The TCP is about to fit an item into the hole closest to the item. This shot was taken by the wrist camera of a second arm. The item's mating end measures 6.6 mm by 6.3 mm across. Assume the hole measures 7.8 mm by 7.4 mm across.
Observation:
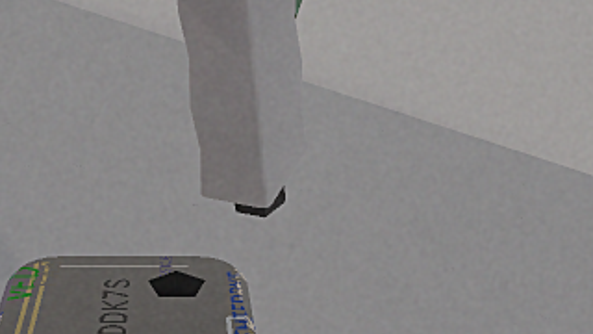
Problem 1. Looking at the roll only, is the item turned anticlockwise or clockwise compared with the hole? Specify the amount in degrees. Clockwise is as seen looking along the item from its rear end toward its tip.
27 deg clockwise

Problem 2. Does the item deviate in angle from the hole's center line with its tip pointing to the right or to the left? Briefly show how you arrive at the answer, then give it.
Tip at (258, 202)
20 mm back along its center line: (245, 67)
If it were straight, that would be at (262, 53)
The difference has a component of 17.5 px to the left
At about 8.2 px/mm, that's 17.5 / 8.2 = 2.1 mm
Its rear end leans asin(2.1 / 20) = 6° that way, so its tip points to the right
Answer: Right

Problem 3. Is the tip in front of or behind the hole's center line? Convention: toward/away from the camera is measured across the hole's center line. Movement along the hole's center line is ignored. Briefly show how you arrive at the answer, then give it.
Tip at (258, 202), hole at (176, 284)
Gap along the axis ≈ 12.4 mm
Pushed straight in, it lands at (256, 289)
Its miss has a component of 2.9 px toward the viewer
Scale that way ≈ 3.57 px/mm
Offset = 2.9 / 3.57 = 0.8 mm
Answer: In front

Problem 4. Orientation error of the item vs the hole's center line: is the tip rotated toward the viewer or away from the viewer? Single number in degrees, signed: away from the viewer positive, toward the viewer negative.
+13
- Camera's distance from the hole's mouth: 13.6 cm
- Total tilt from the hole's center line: 15 deg
